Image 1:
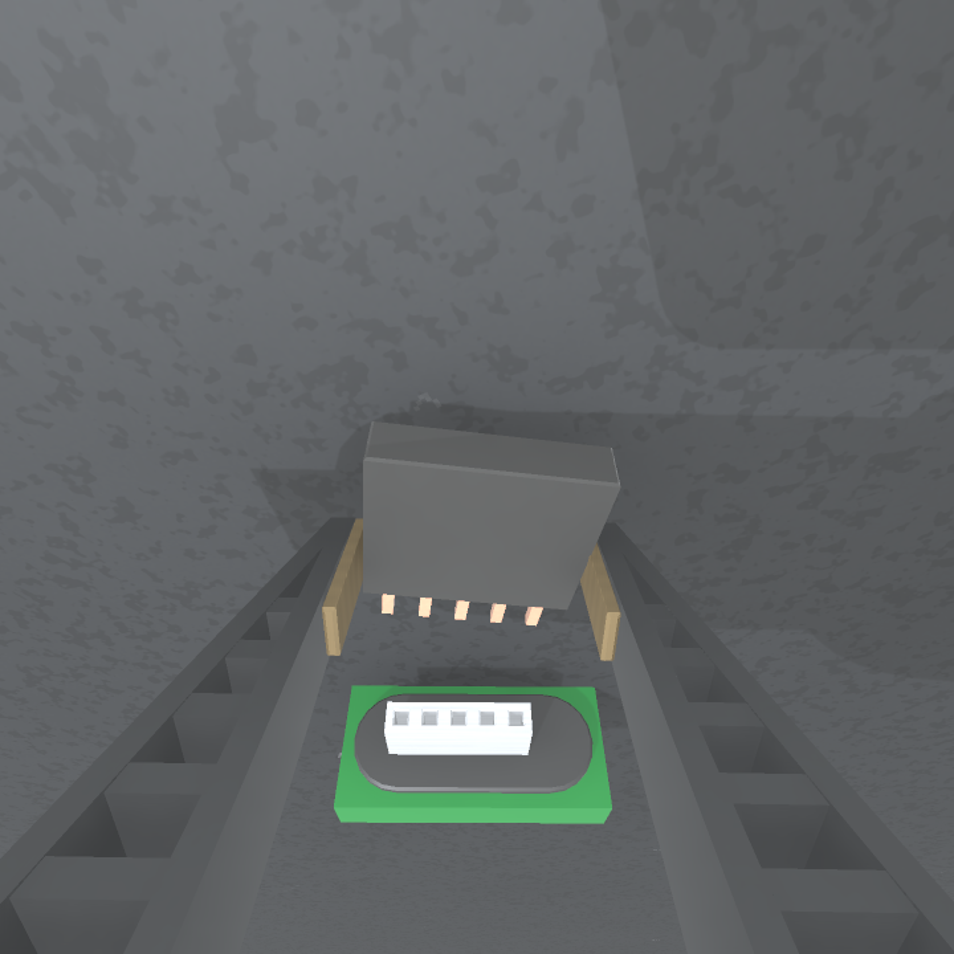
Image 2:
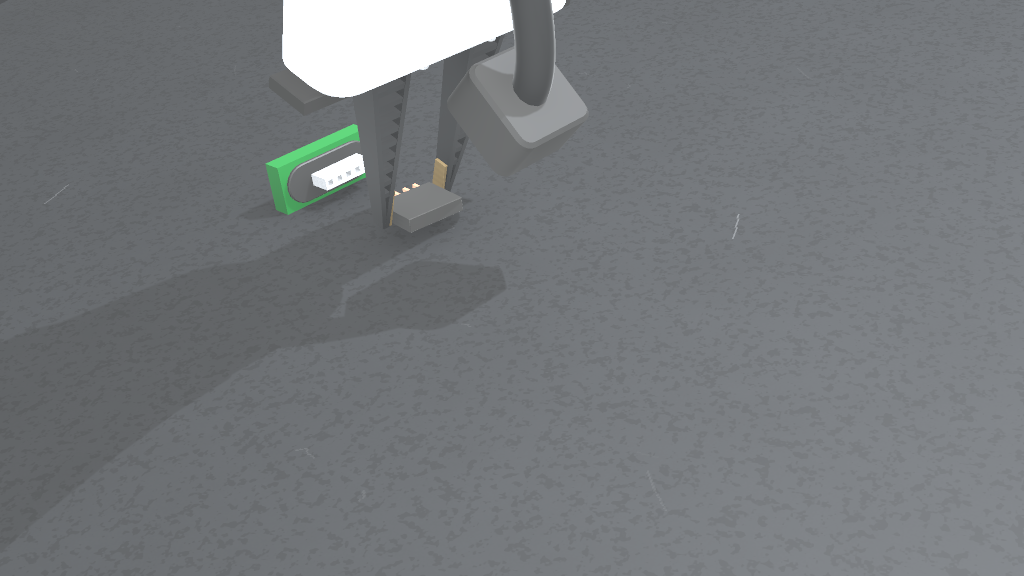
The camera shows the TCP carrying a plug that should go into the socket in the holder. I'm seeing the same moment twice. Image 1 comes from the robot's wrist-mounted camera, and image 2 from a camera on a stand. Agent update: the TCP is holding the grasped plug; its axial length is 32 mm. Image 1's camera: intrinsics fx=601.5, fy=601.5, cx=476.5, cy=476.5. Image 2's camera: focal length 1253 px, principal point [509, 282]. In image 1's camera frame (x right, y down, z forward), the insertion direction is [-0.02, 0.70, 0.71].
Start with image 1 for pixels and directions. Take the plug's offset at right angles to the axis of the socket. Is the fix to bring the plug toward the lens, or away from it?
Toward the lens, 1 mm.
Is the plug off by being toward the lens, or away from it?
Away from the lens, 1 mm.
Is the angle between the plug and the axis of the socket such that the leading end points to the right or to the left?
Left
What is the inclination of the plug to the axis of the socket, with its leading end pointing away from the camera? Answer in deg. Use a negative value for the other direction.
0
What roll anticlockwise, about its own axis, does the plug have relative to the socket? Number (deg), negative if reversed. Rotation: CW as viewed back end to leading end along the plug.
-1
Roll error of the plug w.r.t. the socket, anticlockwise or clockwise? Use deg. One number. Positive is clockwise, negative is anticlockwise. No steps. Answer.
+1
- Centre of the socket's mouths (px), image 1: [458, 717]
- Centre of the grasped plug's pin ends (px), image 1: [460, 614]
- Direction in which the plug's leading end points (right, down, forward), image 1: [-0.13, 0.70, 0.70]
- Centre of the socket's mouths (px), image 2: [349, 174]
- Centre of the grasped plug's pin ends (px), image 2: [394, 193]
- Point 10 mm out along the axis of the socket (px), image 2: [363, 179]
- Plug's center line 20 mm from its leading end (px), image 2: [420, 206]
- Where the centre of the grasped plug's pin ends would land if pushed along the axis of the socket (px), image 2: [349, 177]
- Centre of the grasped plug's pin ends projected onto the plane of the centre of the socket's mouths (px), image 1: [460, 709]
